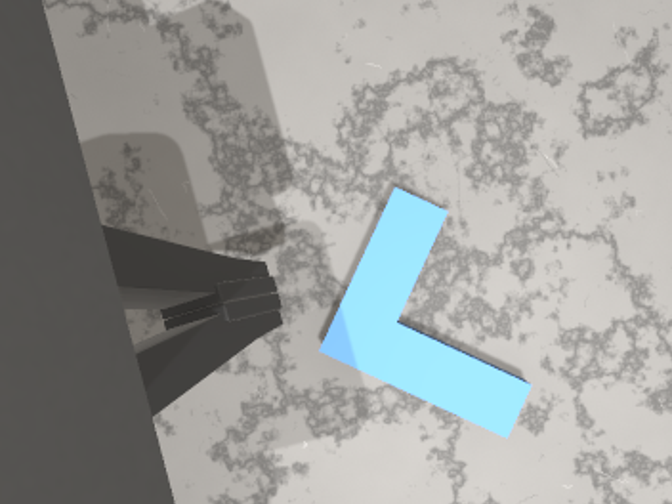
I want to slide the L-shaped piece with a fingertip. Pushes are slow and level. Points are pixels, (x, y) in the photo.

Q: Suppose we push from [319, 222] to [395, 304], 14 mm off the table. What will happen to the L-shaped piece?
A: It slides along with almost no turn.
